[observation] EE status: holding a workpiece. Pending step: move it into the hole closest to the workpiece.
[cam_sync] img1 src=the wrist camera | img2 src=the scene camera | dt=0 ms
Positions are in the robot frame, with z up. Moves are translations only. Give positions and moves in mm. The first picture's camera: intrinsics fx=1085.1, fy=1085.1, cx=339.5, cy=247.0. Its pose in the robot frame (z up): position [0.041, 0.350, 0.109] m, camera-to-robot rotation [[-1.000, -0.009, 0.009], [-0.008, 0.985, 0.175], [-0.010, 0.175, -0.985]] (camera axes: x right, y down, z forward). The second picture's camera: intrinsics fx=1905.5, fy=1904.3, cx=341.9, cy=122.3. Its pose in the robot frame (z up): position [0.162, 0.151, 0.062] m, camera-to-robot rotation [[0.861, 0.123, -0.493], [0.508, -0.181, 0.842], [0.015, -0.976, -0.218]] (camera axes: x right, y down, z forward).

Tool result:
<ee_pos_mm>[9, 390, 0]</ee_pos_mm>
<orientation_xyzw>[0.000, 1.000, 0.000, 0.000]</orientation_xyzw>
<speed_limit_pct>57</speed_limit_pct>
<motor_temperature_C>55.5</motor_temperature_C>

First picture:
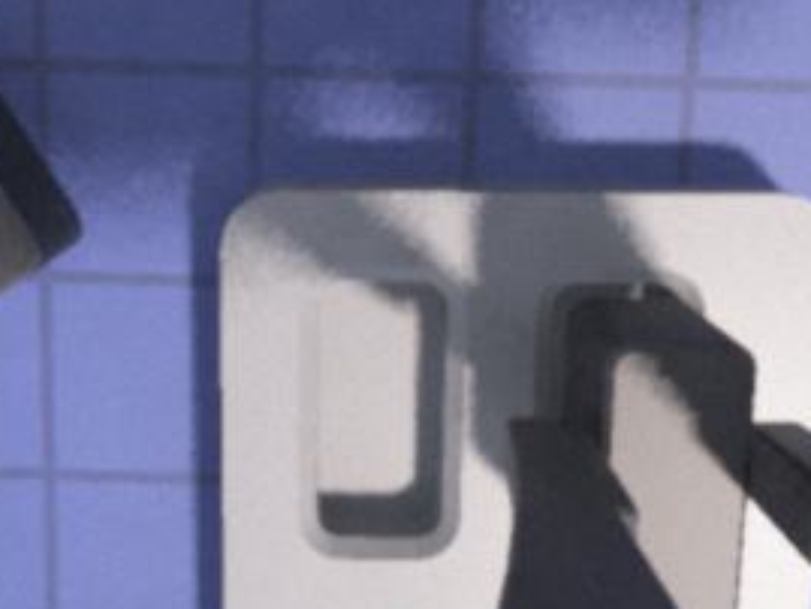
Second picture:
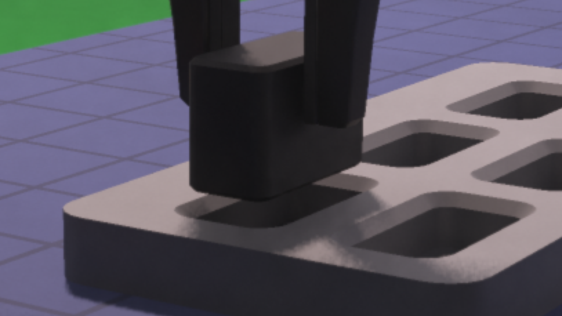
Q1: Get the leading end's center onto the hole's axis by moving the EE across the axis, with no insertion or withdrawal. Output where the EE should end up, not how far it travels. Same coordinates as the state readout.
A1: [9, 390, 0]
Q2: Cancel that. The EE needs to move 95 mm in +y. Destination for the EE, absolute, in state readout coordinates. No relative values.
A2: [9, 485, 0]
